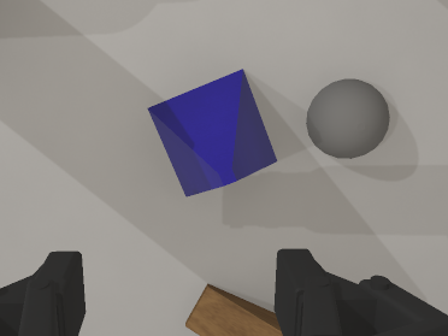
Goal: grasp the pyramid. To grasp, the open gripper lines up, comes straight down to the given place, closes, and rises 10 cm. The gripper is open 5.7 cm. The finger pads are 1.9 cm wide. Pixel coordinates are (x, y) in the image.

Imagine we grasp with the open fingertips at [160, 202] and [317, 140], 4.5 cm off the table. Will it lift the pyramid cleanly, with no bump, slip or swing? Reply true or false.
true
